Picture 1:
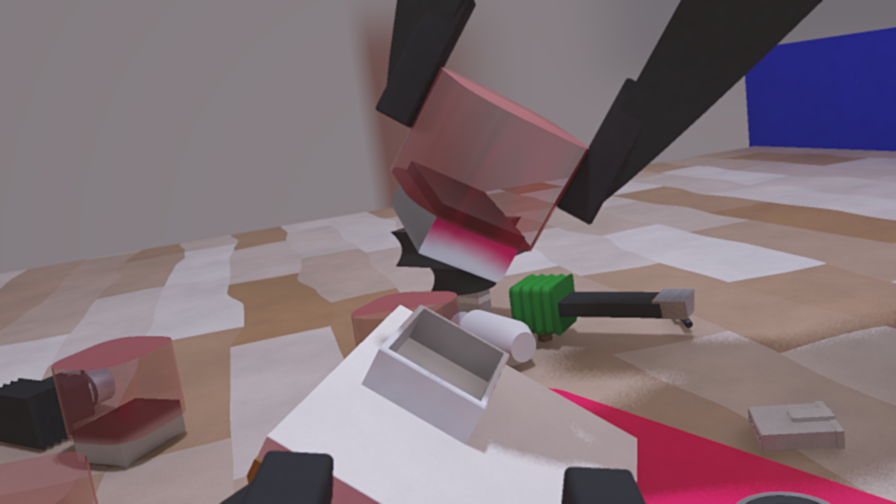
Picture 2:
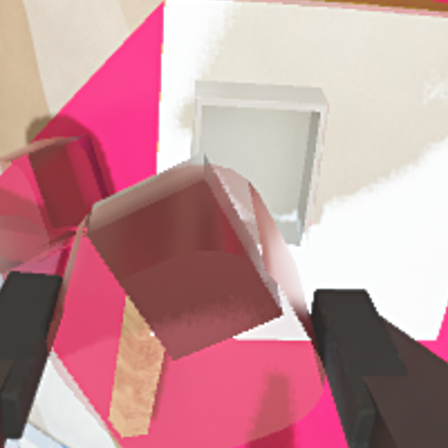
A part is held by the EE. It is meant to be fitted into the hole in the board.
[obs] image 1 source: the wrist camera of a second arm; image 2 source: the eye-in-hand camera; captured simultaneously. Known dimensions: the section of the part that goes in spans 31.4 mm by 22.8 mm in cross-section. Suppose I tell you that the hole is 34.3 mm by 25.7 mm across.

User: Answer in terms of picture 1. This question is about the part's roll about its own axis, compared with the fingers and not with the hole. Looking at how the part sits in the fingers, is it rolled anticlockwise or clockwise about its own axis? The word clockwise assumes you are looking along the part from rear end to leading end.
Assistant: anticlockwise

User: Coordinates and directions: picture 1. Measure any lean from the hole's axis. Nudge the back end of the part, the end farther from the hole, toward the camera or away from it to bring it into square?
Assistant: Toward the camera

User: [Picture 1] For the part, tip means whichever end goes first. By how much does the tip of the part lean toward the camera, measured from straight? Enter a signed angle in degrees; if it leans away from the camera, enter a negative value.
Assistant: 2°

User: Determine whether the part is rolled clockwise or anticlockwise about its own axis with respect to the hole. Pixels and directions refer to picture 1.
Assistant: anticlockwise

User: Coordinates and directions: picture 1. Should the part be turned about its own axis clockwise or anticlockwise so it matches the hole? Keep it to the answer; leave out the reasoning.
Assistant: clockwise

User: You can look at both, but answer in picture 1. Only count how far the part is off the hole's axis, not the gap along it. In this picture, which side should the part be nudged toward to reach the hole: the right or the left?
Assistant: It should be nudged toward the right.

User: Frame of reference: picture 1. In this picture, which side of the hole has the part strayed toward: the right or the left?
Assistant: It has strayed toward the left.

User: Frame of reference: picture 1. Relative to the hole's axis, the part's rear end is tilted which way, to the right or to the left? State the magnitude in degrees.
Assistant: 1° right

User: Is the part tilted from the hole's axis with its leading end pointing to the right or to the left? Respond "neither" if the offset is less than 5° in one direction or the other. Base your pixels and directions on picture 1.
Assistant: neither

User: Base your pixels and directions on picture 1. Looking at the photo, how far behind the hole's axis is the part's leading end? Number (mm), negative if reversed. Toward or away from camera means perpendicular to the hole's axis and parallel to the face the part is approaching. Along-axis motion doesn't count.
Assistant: +0.1
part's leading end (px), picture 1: [442, 242]
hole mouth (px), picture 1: [450, 351]
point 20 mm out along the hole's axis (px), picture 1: [484, 286]
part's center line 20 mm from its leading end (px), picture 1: [478, 172]
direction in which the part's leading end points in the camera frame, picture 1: [-0.45, 0.85, 0.26]
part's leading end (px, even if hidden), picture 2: [187, 240]
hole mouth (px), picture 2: [254, 179]
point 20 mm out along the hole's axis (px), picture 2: [262, 226]
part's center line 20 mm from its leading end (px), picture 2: [188, 300]
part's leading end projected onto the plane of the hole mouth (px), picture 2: [188, 180]
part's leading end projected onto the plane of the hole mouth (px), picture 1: [400, 324]

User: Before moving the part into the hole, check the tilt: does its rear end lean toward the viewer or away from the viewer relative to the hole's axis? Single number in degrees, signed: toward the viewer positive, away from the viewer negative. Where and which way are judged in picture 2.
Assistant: +2

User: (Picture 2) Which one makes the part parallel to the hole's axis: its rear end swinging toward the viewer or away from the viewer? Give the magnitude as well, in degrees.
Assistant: 2° away

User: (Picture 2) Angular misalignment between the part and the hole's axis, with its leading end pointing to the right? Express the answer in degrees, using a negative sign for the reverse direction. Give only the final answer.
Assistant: -1
